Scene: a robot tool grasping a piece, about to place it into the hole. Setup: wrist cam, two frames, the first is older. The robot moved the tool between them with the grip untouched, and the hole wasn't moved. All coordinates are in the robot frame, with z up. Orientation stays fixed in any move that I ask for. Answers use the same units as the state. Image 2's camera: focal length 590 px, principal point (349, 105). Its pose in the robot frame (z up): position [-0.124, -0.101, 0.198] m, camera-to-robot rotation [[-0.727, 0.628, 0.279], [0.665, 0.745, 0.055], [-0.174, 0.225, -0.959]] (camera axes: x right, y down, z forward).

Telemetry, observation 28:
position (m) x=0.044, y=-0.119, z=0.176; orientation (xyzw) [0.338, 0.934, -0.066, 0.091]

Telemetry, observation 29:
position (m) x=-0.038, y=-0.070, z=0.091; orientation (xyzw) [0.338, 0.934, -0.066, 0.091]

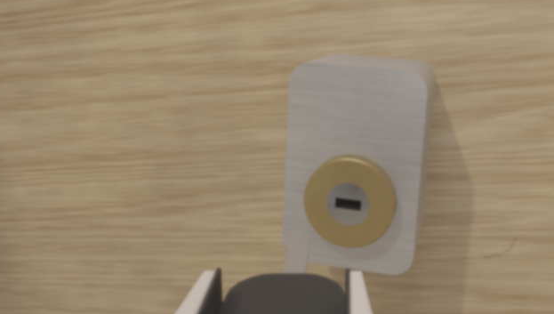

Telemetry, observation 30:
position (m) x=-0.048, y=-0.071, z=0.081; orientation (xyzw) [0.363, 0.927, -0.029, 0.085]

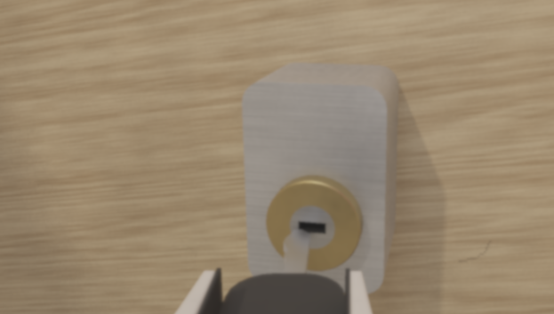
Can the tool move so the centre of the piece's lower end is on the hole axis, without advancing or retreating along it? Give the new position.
x=-0.053, y=-0.070, z=0.081
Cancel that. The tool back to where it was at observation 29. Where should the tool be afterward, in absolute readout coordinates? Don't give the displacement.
x=-0.038, y=-0.070, z=0.091
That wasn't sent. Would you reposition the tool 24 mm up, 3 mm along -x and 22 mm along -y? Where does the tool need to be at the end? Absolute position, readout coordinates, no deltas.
x=-0.051, y=-0.093, z=0.105
